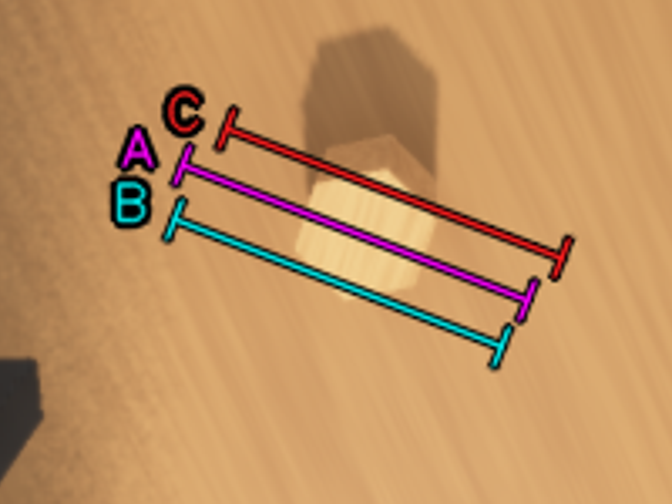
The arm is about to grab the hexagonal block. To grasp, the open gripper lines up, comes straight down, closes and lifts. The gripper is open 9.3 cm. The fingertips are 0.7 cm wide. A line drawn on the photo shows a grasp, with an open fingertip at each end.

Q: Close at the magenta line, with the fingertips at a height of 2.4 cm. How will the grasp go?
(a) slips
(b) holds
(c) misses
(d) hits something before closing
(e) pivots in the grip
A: b
